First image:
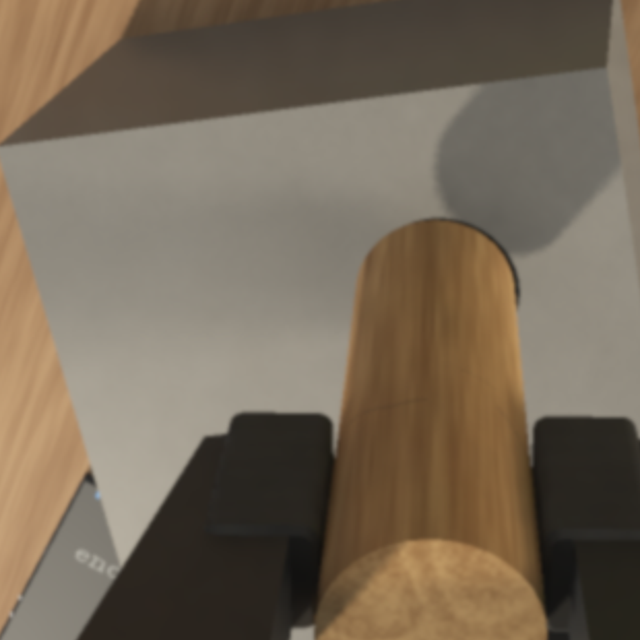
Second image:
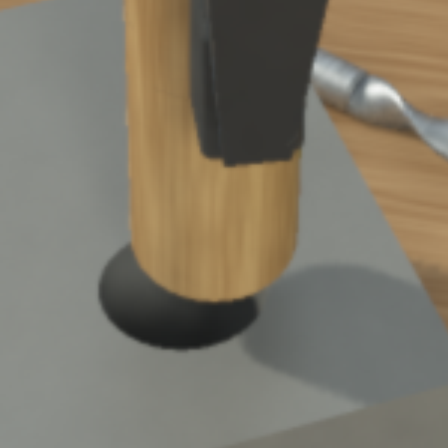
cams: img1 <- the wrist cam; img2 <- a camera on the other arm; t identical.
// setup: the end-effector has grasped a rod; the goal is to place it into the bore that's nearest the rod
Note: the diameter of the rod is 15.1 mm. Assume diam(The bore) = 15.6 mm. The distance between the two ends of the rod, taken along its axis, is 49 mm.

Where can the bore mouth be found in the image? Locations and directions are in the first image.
(442, 288)
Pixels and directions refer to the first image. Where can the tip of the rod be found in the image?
(435, 292)
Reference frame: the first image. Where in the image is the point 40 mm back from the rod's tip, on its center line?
(431, 550)
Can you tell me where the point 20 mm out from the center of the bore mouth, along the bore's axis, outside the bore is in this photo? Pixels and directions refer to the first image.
(413, 389)
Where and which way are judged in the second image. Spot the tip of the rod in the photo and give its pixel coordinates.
(214, 233)
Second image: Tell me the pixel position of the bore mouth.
(183, 288)
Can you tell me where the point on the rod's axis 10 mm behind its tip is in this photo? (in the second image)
(214, 165)
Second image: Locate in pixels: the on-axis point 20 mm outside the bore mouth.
(178, 130)
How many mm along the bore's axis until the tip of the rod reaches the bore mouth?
6.8 mm
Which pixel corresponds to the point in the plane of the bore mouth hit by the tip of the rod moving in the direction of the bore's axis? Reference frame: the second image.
(215, 285)
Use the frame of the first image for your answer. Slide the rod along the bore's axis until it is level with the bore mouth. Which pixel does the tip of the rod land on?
(444, 262)
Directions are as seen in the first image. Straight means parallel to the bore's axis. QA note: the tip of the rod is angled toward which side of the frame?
Left
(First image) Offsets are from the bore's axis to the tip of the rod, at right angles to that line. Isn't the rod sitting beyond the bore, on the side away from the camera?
No
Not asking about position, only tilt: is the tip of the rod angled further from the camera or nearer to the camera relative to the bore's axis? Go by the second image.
further
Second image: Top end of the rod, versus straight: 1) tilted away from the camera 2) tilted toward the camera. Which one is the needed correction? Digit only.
1
